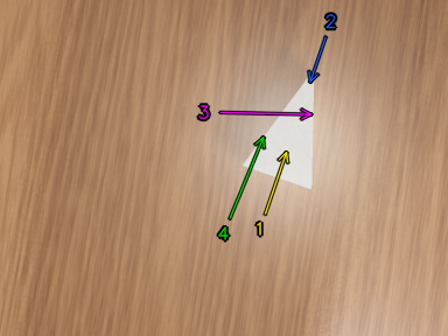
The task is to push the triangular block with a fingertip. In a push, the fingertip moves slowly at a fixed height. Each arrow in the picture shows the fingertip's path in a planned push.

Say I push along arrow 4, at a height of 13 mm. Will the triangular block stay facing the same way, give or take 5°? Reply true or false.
false
